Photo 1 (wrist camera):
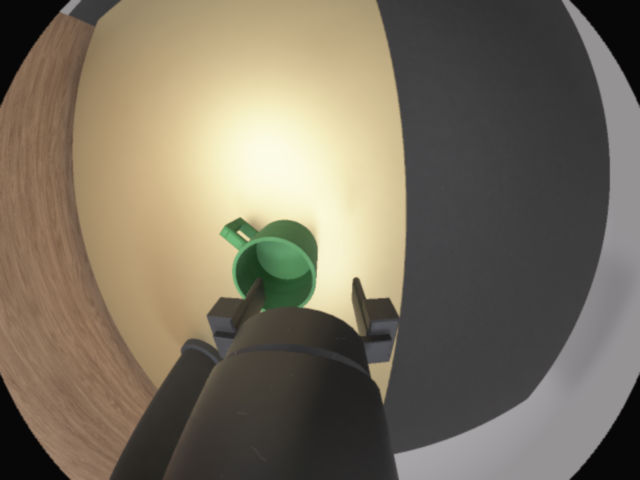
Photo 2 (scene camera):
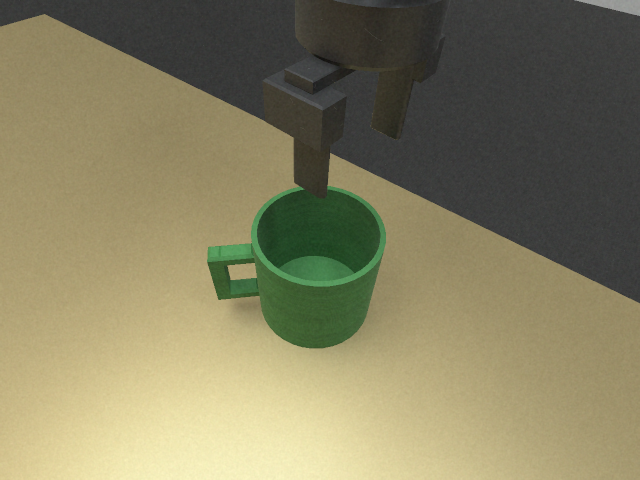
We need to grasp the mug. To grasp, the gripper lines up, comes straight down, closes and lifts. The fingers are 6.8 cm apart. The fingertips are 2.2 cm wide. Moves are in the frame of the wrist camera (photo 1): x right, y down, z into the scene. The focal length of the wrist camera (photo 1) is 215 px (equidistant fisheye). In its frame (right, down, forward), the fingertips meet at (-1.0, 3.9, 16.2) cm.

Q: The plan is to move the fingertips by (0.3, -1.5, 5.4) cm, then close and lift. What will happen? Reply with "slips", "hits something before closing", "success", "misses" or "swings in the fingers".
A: success

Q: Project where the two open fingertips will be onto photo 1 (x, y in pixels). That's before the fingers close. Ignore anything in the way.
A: (280, 263) and (347, 262)

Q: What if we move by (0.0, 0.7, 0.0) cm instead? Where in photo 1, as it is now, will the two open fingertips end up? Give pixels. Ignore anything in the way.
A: (265, 297) and (351, 297)

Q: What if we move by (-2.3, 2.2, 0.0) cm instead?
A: (239, 313) and (321, 316)
